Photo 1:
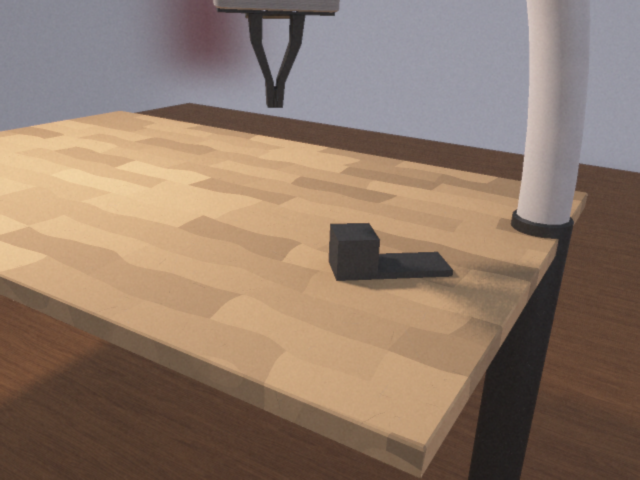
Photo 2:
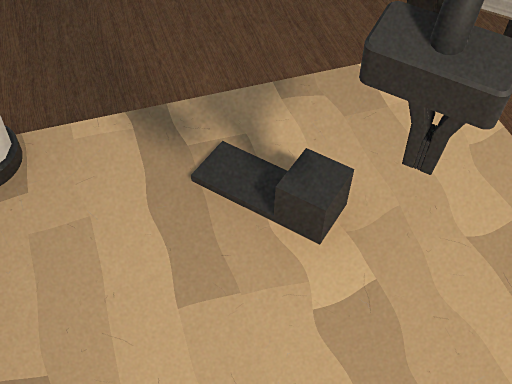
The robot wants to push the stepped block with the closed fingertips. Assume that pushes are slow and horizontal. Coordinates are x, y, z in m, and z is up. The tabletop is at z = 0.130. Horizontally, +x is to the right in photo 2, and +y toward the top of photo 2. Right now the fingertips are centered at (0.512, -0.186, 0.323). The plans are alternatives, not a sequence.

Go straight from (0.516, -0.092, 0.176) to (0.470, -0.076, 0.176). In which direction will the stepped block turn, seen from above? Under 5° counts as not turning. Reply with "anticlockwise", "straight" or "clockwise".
straight

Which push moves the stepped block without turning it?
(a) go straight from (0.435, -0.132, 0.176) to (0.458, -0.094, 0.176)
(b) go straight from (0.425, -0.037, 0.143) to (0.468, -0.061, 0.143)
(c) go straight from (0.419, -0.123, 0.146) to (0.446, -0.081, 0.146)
(c)

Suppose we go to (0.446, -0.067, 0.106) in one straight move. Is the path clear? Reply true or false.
false
